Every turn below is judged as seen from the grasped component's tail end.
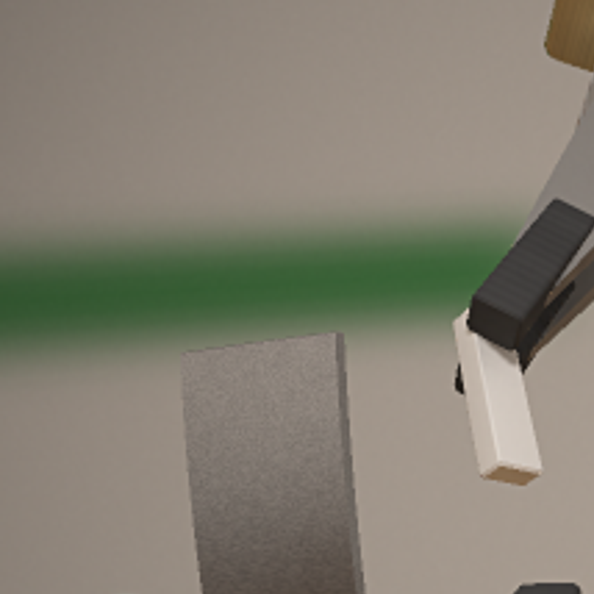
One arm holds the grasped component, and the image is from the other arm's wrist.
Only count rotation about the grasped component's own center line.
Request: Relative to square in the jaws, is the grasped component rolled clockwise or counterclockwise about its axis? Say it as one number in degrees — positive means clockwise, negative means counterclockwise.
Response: -30

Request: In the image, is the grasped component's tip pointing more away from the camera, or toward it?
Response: toward
